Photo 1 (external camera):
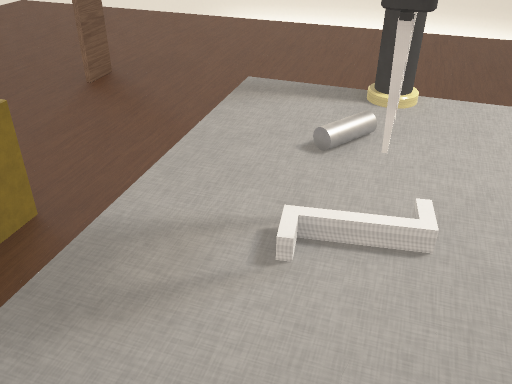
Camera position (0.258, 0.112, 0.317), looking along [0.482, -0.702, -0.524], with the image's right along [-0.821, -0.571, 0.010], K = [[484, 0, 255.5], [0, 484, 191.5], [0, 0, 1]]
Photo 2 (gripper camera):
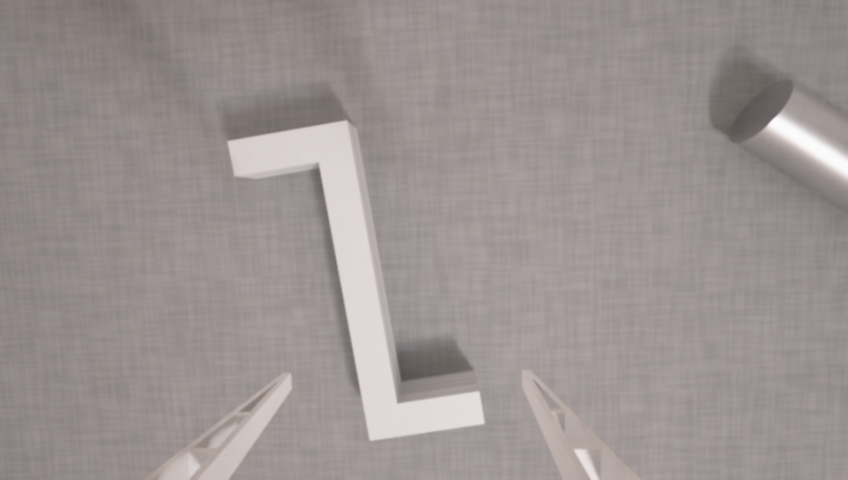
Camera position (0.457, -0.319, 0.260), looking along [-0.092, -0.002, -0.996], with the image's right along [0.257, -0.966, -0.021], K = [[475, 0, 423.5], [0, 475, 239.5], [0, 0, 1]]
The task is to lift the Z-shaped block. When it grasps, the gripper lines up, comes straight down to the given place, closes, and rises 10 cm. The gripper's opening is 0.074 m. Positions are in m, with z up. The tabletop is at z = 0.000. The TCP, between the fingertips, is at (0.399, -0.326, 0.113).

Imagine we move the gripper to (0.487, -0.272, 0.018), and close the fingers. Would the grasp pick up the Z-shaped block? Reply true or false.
false
